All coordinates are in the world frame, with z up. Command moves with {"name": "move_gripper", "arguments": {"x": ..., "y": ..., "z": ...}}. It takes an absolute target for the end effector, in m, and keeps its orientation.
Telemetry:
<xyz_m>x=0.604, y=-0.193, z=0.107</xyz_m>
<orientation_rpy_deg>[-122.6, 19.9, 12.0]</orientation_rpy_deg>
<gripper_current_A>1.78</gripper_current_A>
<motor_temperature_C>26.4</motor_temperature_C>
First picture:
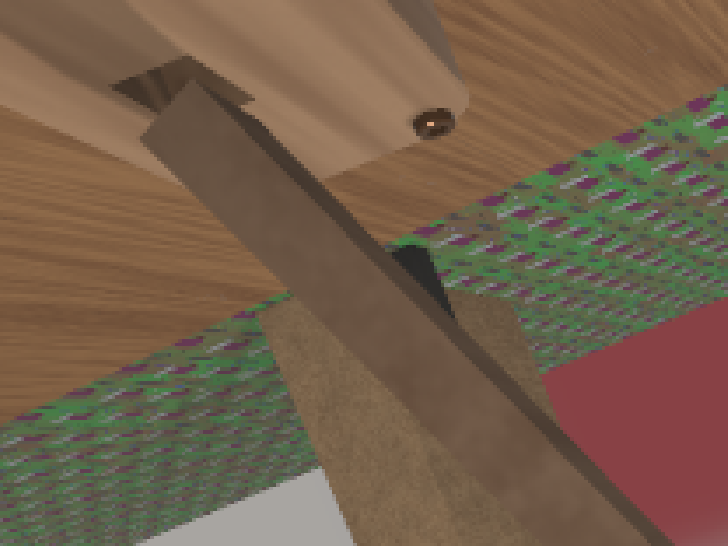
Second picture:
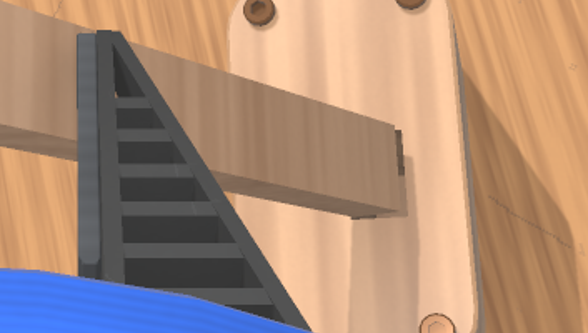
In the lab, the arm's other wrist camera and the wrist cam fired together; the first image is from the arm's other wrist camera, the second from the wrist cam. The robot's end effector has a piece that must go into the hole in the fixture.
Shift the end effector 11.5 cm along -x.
{"name": "move_gripper", "arguments": {"x": 0.489, "y": -0.193, "z": 0.107}}
